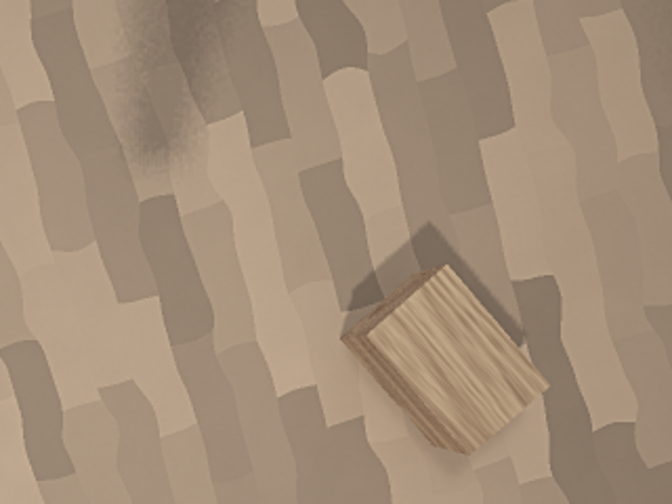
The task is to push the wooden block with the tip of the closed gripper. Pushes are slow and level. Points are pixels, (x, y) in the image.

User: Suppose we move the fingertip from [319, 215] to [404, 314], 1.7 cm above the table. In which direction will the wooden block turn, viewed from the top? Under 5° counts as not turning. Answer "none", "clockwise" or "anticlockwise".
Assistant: none
